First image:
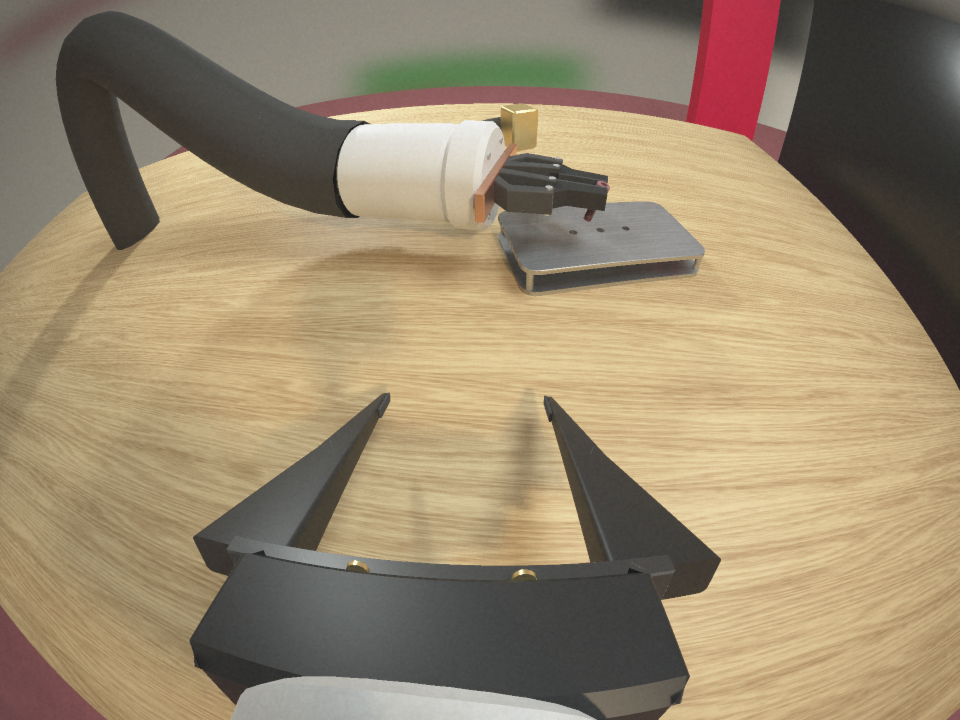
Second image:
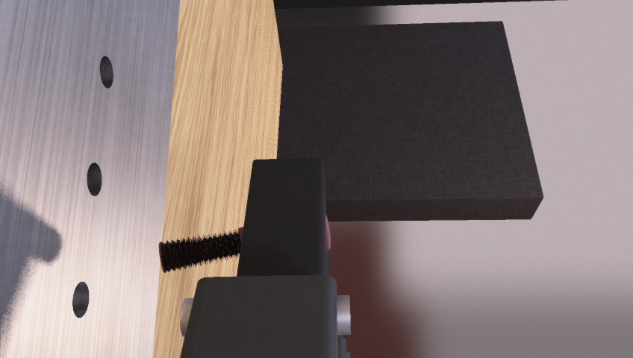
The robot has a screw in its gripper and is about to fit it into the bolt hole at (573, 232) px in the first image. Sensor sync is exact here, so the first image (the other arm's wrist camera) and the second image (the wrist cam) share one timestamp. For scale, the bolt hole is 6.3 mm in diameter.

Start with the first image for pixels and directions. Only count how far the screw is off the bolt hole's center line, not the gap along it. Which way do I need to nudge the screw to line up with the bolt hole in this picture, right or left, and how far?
Left, 8.7 mm
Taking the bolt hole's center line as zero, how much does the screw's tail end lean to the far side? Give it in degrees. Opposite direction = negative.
-4
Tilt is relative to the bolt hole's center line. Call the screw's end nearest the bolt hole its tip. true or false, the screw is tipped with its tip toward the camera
false
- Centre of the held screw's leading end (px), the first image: x=587, y=219
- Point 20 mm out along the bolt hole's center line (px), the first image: x=576, y=208
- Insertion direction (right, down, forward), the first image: [0.04, 0.65, 0.76]
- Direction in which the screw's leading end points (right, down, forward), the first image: [-0.20, 0.53, 0.82]
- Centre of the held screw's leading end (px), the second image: x=161, y=257
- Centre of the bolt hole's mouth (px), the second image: x=81, y=299
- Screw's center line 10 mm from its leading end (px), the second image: x=216, y=247
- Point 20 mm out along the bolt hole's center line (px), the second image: x=194, y=299
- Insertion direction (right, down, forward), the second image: [-1.00, 0.01, 0.06]
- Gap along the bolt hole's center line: 12.5 mm
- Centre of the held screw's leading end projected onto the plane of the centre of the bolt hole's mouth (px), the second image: x=95, y=258
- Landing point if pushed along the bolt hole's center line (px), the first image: x=585, y=234
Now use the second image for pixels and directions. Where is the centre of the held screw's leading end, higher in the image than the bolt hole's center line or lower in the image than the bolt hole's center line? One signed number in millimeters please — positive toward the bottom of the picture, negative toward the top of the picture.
-7.3
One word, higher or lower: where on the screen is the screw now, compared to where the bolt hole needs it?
higher
